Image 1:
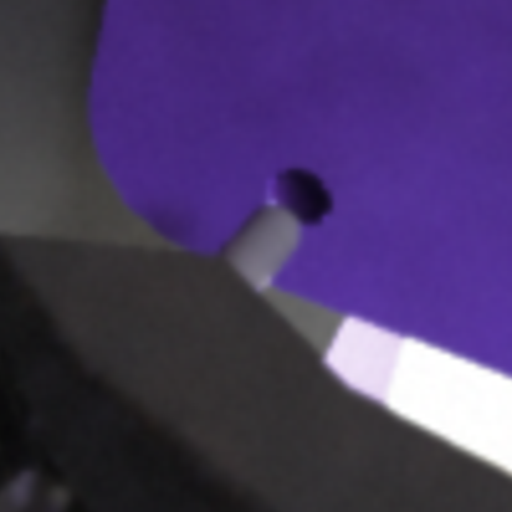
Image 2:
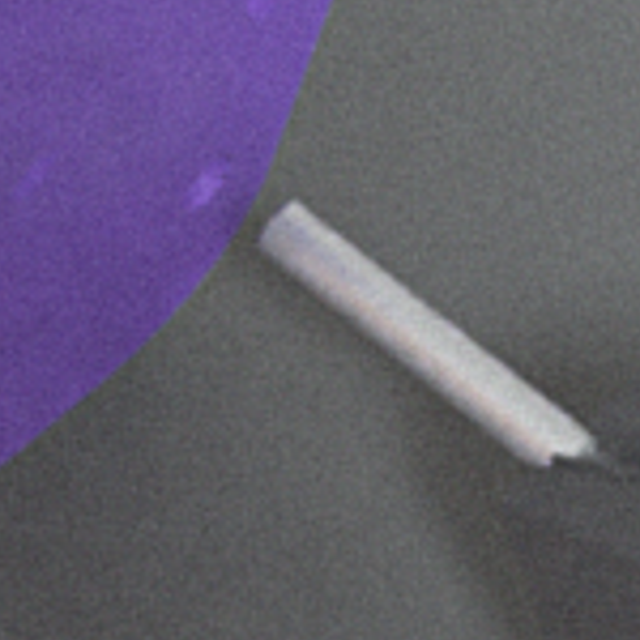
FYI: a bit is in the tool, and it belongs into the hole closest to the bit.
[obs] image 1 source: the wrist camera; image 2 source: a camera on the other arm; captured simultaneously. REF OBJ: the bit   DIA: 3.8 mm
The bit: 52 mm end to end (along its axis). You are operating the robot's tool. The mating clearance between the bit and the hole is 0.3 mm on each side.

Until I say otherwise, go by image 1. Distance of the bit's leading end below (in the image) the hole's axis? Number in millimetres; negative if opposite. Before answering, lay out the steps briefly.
Leading end at (275, 228), hole at (299, 197)
Gap along the axis ≈ 4.5 mm
Pushed straight in, it lands at (291, 208)
Its miss has a component of 13.2 px down in the image
Scale that way ≈ 12.25 px/mm
Offset = 13.2 / 12.25 = 1.1 mm
Answer: 1.1
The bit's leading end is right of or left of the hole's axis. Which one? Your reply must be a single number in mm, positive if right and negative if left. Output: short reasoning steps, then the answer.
Leading end at (275, 228), hole at (299, 197)
Gap along the axis ≈ 4.5 mm
Pushed straight in, it lands at (291, 208)
Its miss has a component of 6.7 px left
Scale that way ≈ 13.96 px/mm
Offset = 6.7 / 13.96 = 0.5 mm
Answer: -0.5
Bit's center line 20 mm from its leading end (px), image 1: (189, 329)
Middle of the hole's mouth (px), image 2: (206, 184)
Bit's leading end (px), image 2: (273, 223)
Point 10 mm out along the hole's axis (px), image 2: (332, 285)
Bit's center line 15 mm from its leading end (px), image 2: (468, 377)
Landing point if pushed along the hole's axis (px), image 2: (216, 177)
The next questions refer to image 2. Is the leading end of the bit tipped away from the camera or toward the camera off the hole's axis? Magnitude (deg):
0°
